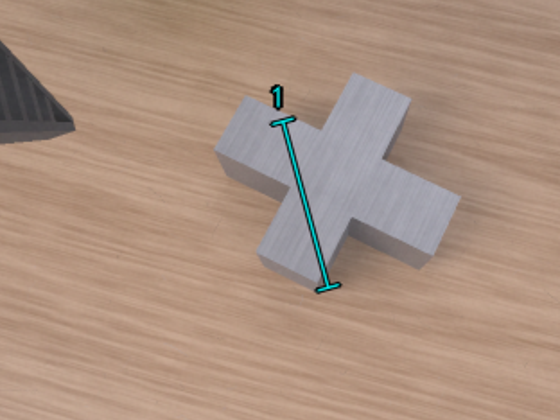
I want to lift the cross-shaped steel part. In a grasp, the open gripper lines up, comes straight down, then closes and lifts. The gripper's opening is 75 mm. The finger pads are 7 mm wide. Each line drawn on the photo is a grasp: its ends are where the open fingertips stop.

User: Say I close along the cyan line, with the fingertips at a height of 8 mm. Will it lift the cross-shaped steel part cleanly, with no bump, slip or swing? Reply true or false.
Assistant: true
